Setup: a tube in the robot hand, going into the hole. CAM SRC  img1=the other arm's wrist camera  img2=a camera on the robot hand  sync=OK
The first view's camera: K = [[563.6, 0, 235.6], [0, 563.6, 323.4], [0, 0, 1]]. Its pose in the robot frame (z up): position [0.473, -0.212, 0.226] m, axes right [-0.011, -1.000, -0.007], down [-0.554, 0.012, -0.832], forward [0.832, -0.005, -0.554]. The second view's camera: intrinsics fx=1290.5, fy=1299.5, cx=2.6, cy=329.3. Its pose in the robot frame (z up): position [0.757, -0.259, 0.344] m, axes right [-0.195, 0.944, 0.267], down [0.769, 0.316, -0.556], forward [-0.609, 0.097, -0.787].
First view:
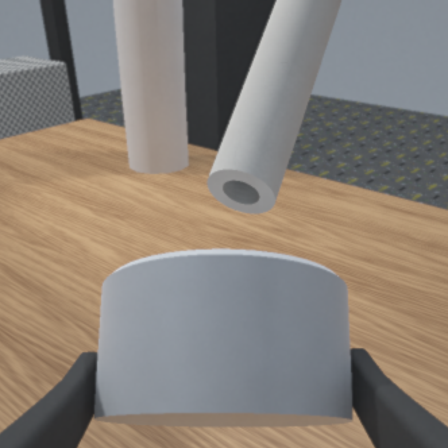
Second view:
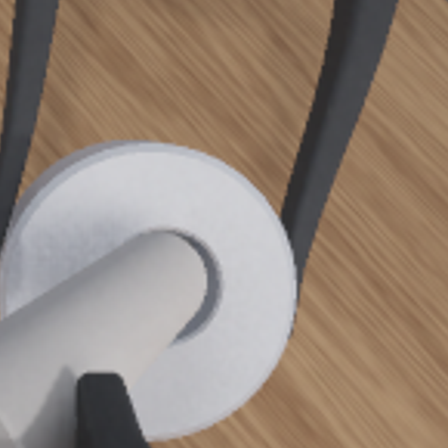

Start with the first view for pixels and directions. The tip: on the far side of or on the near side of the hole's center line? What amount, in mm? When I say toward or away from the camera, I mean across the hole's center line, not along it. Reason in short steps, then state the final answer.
Tip at (241, 192), hole at (217, 285)
Gap along the axis ≈ 23.1 mm
Pushed straight in, it lands at (240, 282)
Its miss has a component of 3.2 px to the near side
Scale that way ≈ 1.22 px/mm
Offset = 3.2 / 1.22 = 2.6 mm
Answer: 2.6 mm to the near side

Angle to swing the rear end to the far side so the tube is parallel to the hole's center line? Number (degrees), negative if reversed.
-7

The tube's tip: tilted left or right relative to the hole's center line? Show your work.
Tip at (241, 192)
50 mm back along its center line: (293, 44)
If it were straight, that would be at (241, 18)
The difference has a component of 53.8 px right
At about 3.7 px/mm, that's 53.8 / 3.7 = 14.5 mm
Its rear end leans asin(14.5 / 50) = 17° that way, so its tip points left
Answer: Left

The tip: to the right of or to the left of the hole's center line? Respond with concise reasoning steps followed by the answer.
Tip at (241, 192), hole at (217, 285)
Gap along the axis ≈ 23.1 mm
Pushed straight in, it lands at (240, 282)
Its miss has a component of 23.6 px right
Scale that way ≈ 4.2 px/mm
Offset = 23.6 / 4.2 = 5.6 mm
Answer: Right
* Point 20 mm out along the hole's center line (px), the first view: (218, 208)
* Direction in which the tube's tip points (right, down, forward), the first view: [-0.29, 0.89, -0.34]
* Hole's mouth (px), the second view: (163, 286)
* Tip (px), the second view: (157, 281)
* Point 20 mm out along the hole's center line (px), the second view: (179, 302)
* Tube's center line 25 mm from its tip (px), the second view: (129, 305)
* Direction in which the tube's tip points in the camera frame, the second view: [0.29, -0.19, 0.94]
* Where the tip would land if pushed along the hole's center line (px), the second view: (140, 265)

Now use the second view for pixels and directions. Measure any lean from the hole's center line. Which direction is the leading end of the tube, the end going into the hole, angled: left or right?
right
